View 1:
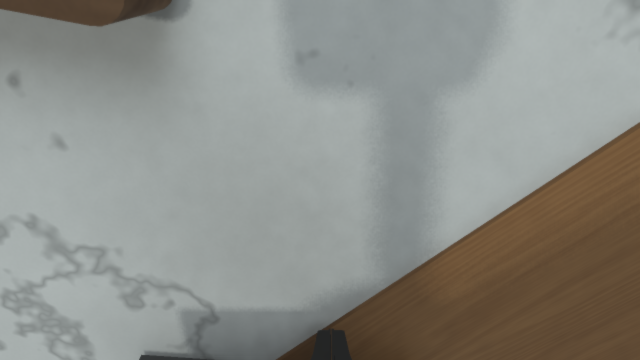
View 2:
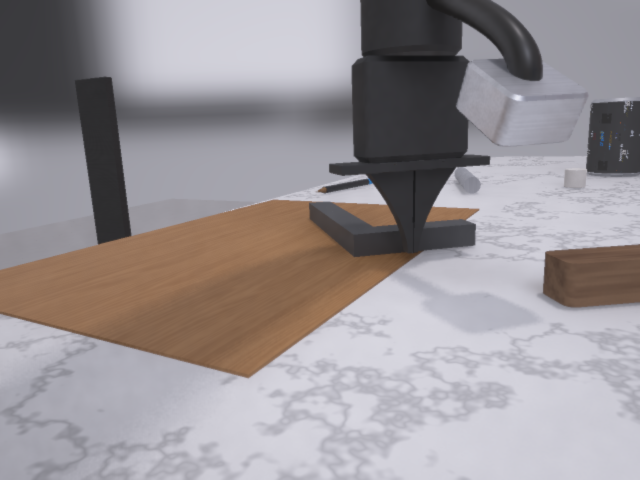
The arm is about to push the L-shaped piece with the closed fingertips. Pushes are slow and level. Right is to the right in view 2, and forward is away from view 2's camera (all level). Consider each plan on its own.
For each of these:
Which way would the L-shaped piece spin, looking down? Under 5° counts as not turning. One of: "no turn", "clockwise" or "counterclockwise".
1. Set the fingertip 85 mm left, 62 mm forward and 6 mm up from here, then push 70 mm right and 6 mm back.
counterclockwise
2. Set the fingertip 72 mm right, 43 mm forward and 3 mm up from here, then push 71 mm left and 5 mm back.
clockwise
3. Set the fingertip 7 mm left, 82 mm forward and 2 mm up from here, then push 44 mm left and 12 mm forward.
counterclockwise
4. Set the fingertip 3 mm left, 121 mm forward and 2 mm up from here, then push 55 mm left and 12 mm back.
counterclockwise
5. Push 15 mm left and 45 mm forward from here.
no turn
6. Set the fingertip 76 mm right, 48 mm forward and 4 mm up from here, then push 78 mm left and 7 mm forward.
clockwise
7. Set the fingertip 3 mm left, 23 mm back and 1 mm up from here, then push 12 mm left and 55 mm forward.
no turn
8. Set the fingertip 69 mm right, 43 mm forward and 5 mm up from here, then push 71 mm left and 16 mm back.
clockwise
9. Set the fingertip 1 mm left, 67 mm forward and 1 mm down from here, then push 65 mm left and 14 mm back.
clockwise
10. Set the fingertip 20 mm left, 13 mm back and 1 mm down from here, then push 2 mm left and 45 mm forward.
no turn
